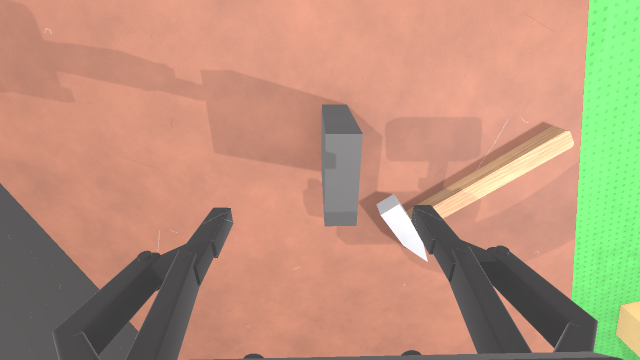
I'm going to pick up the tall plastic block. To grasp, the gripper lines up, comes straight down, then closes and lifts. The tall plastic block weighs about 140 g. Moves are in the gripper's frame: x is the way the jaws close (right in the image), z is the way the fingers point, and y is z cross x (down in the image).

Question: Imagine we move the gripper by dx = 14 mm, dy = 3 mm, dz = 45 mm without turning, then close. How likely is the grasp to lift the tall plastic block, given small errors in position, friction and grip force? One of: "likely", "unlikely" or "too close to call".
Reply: too close to call

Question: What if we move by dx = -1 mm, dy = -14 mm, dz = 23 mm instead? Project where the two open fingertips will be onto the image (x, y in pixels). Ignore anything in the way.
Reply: (237, 173) and (400, 171)

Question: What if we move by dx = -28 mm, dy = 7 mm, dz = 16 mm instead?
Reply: (192, 212) and (353, 209)
